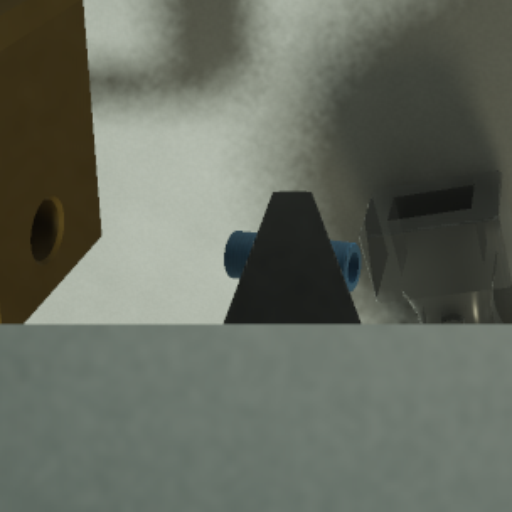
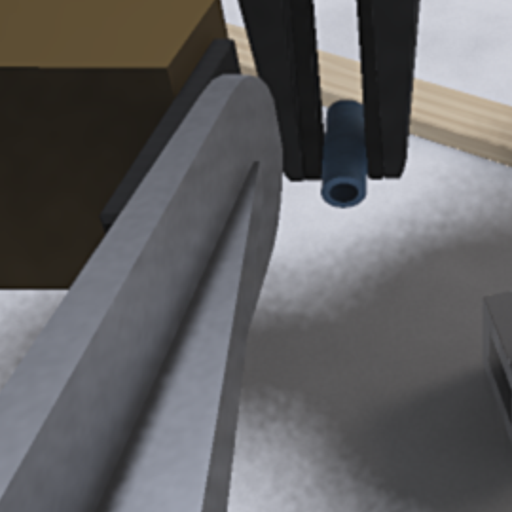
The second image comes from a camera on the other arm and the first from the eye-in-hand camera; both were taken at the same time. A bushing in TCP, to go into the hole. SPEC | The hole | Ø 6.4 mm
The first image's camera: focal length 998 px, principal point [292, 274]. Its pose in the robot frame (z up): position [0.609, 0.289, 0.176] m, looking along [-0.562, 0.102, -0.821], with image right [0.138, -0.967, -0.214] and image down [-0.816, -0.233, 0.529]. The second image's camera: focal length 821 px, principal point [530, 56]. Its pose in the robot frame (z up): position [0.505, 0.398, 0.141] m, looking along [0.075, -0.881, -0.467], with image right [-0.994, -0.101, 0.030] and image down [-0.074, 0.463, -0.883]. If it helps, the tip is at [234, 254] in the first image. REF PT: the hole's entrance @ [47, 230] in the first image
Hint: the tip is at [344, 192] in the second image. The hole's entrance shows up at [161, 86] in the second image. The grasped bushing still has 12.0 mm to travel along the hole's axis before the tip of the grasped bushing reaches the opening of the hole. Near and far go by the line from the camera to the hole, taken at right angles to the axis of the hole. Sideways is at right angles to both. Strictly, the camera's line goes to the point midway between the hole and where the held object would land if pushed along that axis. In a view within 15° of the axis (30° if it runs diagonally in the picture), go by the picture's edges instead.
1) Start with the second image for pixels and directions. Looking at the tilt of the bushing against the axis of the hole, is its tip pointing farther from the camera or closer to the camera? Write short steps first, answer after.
Tip at [344, 192]
10 mm back along its center line: [345, 142]
If it were straight, that would be at [356, 148]
The difference has a component of 2.7 px closer to the camera
At about 5.47 px/mm, that's 2.7 / 5.47 = 0.5 mm
Its rear end leans asin(0.5 / 10) = 3° that way, so its tip points farther from the camera
Answer: farther

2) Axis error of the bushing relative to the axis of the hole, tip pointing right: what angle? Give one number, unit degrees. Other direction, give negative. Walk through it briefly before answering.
Tip at [344, 192]
10 mm back along its center line: [345, 142]
If it were straight, that would be at [356, 148]
The difference has a component of 12.6 px left
At about 6.88 px/mm, that's 12.6 / 6.88 = 1.8 mm
Its rear end leans asin(1.8 / 10) = 10° that way, so its tip points right
Answer: 10

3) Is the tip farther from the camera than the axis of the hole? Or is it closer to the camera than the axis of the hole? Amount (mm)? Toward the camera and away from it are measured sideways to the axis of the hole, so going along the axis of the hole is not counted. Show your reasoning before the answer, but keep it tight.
The second image: tip at [344, 192], hole at [161, 86]
The first image: tip at [234, 254], hole at [47, 230]
Let g be the gap along the axis, d the offset away from the second image's camera, and s the offset to the right in the second image
s ≈ 24.5 mm
In the second image it looks -0.4 mm out along the axis: 0.64 g - 0.75 d + 0.15 s = -0.4
In the first image it looks 23.5 mm out along the axis: 0.9 g + 0.22 d + 0.38 s = 23.5
Solving: g = 11.9 mm, d = 15.6 mm
Answer: 15.6 mm farther
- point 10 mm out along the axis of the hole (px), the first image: [138, 246]
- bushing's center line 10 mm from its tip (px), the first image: [306, 262]
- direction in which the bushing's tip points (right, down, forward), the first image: [-0.92, -0.11, 0.38]
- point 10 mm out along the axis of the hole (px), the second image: [193, 40]
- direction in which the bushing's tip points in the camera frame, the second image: [0.15, 0.61, -0.78]
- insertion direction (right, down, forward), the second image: [0.01, 0.51, -0.86]
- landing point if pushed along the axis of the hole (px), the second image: [326, 256]
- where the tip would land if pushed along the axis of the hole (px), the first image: [147, 239]
